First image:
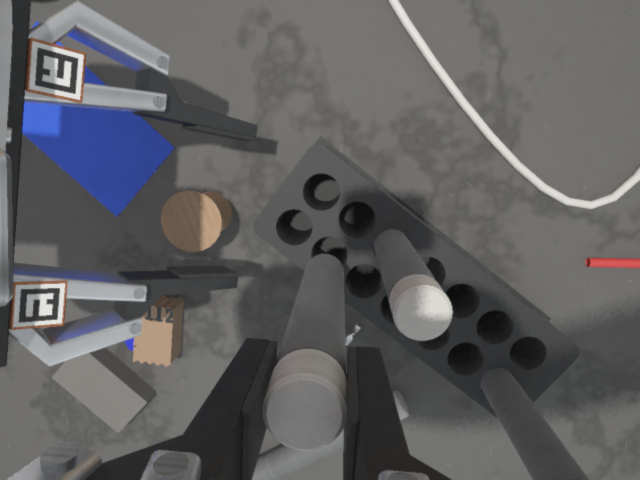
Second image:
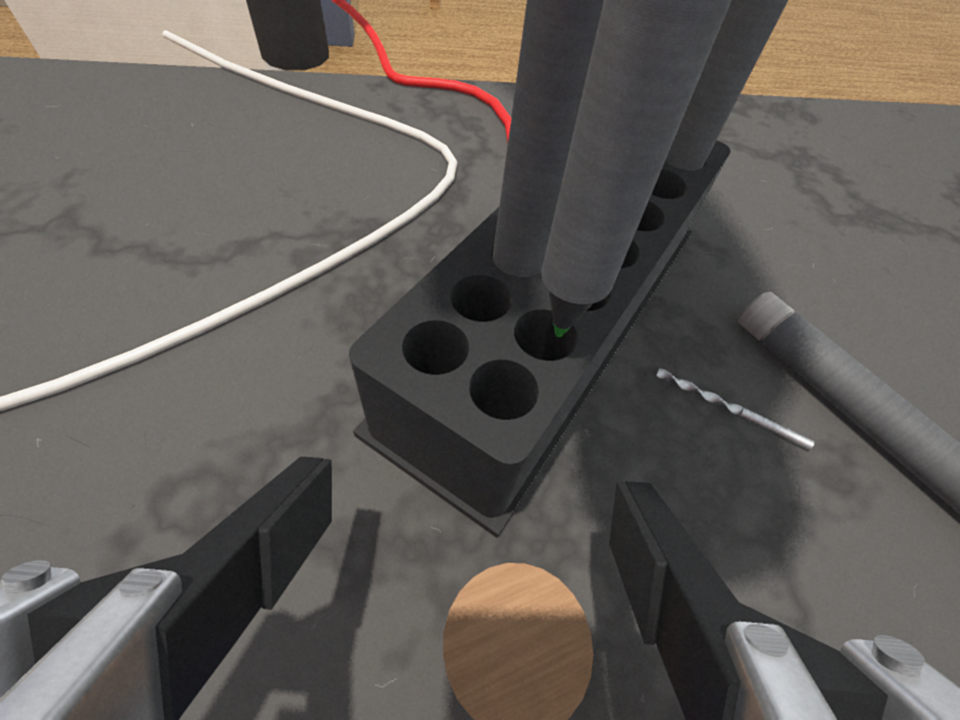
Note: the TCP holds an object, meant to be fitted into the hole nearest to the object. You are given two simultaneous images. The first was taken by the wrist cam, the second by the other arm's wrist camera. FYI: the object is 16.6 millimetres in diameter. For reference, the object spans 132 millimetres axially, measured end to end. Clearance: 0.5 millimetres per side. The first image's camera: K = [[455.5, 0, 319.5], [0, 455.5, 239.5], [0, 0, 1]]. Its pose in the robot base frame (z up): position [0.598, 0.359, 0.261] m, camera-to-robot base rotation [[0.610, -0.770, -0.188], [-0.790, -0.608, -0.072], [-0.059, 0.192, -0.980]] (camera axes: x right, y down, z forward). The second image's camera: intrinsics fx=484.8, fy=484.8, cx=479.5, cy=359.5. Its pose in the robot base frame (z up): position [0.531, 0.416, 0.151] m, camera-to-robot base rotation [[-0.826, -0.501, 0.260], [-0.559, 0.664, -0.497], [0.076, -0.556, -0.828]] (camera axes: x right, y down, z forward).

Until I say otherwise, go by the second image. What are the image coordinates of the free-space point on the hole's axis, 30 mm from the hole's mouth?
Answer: [571, 252]
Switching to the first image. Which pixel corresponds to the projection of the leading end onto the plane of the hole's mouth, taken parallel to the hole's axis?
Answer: [326, 260]
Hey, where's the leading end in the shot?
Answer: [326, 261]
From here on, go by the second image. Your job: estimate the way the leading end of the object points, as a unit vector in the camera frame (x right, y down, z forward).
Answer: [-0.06, 0.57, 0.82]
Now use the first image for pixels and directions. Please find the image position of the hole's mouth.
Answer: [329, 254]
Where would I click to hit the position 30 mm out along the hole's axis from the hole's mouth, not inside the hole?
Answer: [326, 270]
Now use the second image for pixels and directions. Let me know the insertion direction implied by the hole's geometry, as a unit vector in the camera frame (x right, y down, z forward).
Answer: [-0.08, 0.56, 0.83]
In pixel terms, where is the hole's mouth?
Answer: [545, 334]
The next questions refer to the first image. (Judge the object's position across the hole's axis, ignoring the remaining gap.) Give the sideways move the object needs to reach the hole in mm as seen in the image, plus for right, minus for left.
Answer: +1.5 mm
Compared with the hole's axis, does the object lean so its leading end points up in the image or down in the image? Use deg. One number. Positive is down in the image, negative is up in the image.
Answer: +0.8
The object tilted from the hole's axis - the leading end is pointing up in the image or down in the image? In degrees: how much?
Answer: down, 0.8°
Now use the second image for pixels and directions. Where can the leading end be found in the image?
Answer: [558, 334]
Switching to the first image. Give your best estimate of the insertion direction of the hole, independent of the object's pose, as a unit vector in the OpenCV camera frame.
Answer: [0.06, -0.19, 0.98]
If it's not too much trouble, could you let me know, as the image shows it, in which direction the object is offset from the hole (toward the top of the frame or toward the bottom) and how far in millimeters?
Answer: Toward the bottom of the frame, 2.9 mm
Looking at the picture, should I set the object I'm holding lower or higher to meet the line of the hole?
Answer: higher
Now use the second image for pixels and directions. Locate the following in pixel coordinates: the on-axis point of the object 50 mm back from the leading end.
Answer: [611, 168]
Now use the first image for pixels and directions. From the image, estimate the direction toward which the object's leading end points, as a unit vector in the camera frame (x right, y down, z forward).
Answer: [0.05, -0.18, 0.98]
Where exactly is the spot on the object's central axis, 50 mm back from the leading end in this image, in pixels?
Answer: [321, 291]
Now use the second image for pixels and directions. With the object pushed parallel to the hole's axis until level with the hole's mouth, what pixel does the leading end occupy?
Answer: [557, 338]
